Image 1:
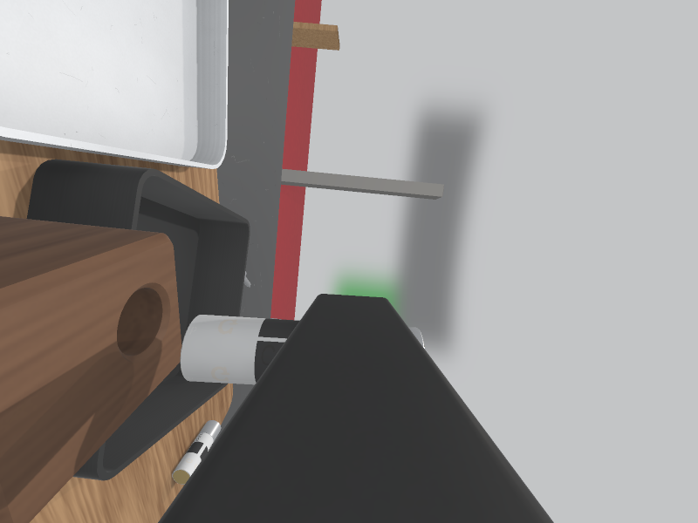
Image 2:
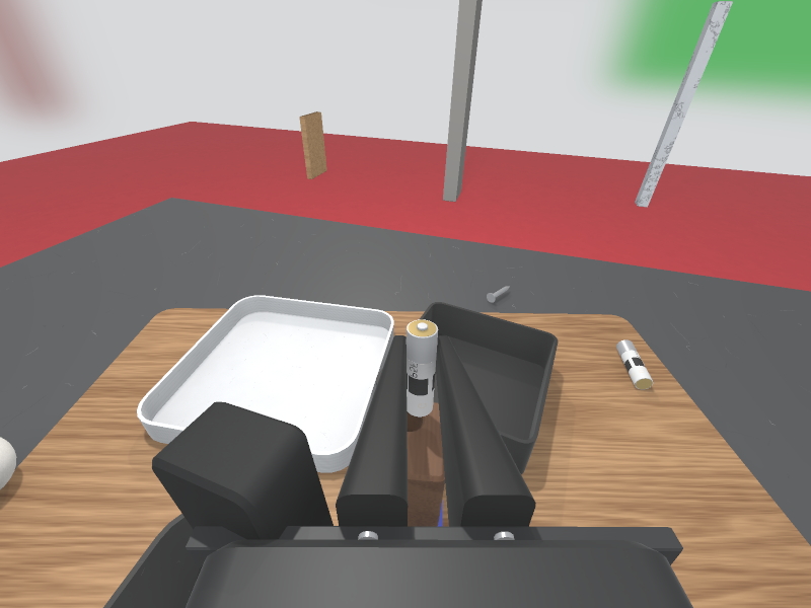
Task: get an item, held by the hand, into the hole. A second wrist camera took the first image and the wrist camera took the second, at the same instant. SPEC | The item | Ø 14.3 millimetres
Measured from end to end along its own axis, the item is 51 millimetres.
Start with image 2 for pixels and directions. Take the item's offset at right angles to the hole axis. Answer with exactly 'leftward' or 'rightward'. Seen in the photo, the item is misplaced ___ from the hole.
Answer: rightward
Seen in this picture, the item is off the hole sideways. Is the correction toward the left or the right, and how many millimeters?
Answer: Toward the left, 4.9 mm
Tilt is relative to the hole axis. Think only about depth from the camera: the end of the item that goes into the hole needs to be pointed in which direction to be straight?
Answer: Away from the camera
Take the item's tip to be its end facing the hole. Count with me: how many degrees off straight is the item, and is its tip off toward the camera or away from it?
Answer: 3.7 degrees, toward the camera.
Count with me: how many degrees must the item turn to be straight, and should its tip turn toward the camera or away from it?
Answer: 3.7 degrees, away from the camera.
